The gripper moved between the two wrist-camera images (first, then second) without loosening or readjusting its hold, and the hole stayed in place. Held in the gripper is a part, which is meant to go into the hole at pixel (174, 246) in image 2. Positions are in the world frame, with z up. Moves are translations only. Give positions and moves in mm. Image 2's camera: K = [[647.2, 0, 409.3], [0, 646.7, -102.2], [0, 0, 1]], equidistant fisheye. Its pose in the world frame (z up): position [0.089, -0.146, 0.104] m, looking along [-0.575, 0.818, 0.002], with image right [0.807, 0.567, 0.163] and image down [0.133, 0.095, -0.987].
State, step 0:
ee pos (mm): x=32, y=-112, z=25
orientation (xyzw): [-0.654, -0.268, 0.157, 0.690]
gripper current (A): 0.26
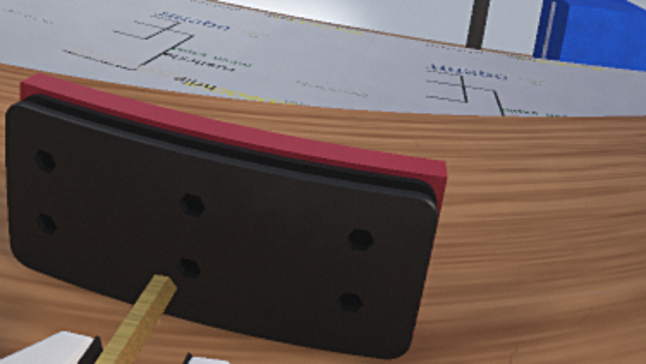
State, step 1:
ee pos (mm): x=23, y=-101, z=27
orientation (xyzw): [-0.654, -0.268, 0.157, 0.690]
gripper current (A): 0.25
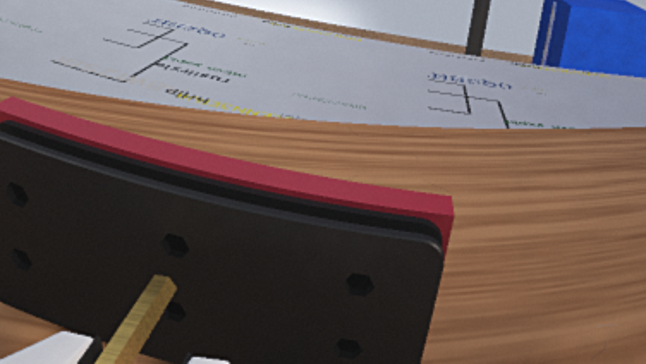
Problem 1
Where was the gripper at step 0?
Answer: x=32, y=-112, z=25
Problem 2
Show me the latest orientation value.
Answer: [-0.654, -0.268, 0.157, 0.690]
